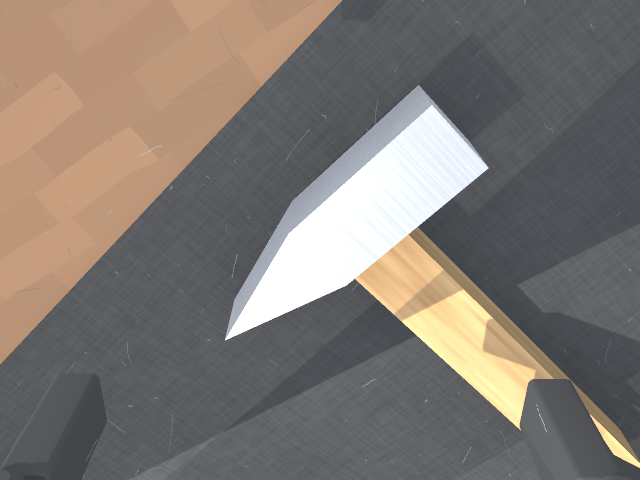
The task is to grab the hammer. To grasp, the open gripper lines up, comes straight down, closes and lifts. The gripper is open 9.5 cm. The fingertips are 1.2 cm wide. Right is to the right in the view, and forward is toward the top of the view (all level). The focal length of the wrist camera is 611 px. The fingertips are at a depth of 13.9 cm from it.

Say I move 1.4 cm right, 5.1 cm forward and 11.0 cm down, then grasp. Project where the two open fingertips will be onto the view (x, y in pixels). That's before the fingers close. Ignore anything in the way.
(220, 71) and (491, 75)

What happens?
A finger catches its edge, and pushes it aside.

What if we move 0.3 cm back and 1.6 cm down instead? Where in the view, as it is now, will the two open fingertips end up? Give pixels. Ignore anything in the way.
(125, 364) and (502, 369)
